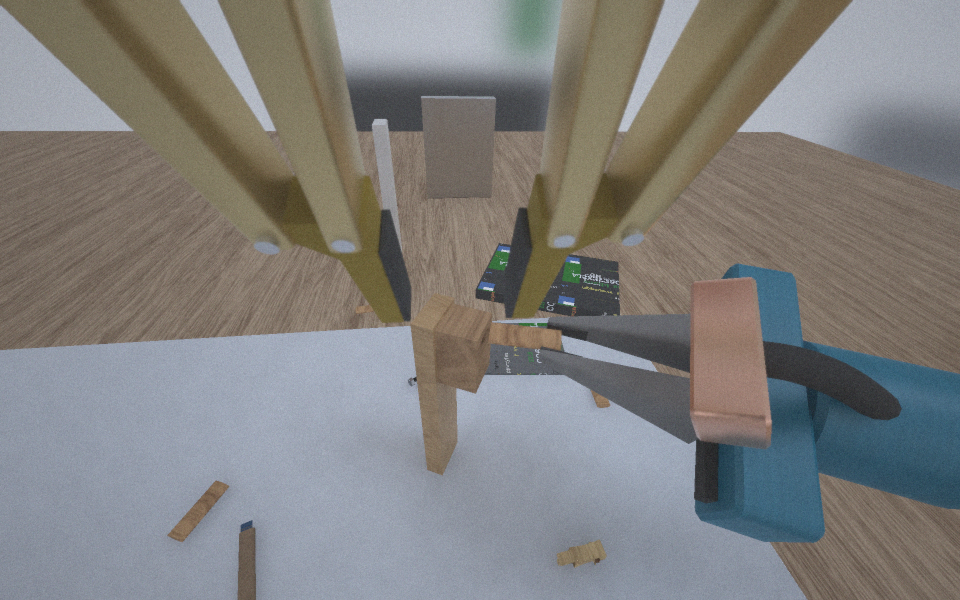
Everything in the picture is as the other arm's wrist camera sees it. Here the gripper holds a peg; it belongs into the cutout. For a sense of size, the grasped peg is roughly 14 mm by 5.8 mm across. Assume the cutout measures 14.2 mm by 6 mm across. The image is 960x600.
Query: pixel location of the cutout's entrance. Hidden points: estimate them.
[485, 336]
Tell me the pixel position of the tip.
[490, 332]
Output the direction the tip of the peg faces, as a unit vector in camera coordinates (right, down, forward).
[-0.99, -0.11, 0.09]
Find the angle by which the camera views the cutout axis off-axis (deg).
77°
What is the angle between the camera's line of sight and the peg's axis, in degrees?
86°
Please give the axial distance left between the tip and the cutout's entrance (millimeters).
4 mm
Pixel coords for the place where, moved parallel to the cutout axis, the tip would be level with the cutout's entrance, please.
[483, 330]
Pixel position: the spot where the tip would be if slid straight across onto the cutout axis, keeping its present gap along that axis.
[491, 337]
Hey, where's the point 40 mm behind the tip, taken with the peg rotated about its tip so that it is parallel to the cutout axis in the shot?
[556, 349]
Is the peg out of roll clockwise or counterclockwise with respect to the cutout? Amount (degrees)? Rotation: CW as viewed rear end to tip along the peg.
Counterclockwise, 22°
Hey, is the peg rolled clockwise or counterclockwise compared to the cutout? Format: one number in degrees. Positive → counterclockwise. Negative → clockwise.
22
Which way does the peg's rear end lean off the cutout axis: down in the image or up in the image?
Up
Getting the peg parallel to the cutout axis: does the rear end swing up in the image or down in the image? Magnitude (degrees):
Down, 7°
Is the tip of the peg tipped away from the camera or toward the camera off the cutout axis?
Toward
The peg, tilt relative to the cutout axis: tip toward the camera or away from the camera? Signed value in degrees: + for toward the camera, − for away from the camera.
8
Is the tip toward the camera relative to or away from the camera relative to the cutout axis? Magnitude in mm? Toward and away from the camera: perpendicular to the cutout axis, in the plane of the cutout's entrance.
Hard to tell from this view: somewhere between 16 mm toward and 4 mm toward. I'd look again from closer, or from another side.
